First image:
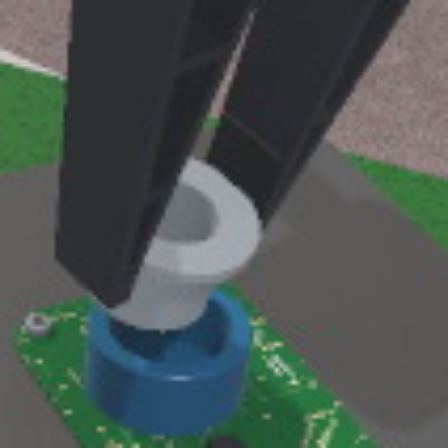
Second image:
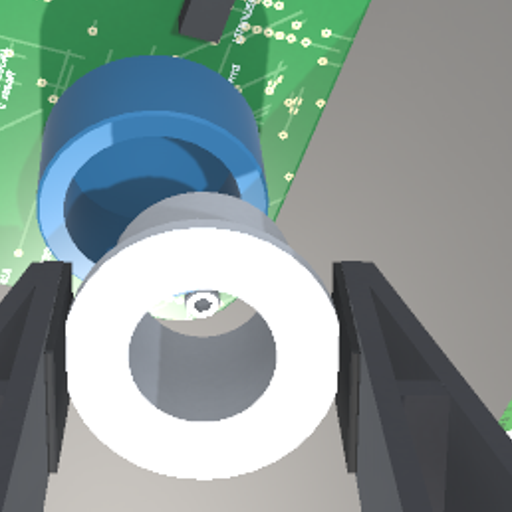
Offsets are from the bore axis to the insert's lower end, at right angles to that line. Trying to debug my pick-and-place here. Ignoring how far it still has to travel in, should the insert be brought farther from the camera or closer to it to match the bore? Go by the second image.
Closer

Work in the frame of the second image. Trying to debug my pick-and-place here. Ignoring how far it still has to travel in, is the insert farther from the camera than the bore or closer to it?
Farther

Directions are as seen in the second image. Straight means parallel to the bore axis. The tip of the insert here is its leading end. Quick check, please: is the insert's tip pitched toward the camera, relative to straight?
No

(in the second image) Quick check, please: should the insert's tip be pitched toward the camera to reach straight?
Yes

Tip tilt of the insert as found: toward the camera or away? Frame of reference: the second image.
As found, the tip is tilted 12° away from the camera.

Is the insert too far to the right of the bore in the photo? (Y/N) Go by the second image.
Y

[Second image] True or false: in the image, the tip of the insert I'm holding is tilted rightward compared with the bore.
True
